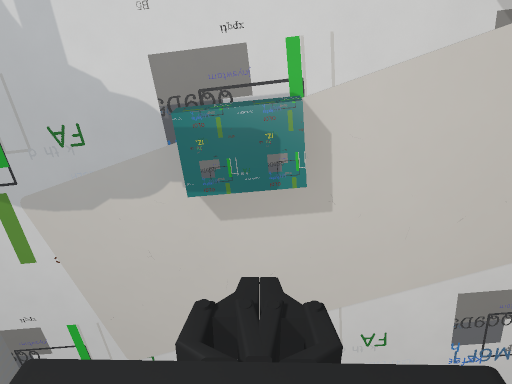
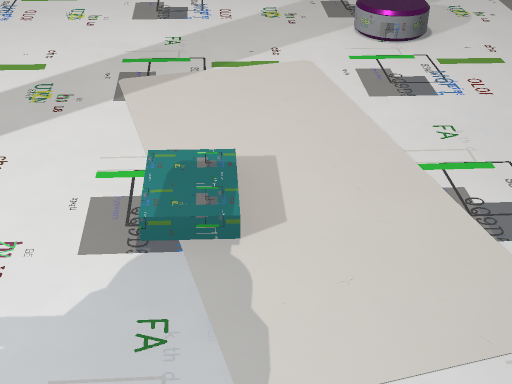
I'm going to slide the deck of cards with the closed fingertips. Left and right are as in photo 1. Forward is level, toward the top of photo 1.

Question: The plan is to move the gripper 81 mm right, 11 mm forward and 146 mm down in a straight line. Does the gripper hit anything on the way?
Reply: No.
